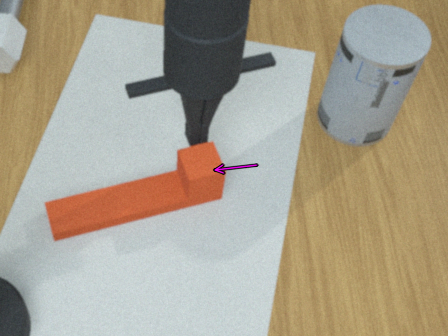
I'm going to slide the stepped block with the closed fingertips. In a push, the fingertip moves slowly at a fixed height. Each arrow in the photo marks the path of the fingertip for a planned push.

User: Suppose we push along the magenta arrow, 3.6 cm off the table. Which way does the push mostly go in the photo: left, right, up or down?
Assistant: left

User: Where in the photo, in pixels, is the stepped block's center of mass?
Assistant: [156, 190]

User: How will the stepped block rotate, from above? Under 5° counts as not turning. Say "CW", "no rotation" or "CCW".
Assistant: no rotation
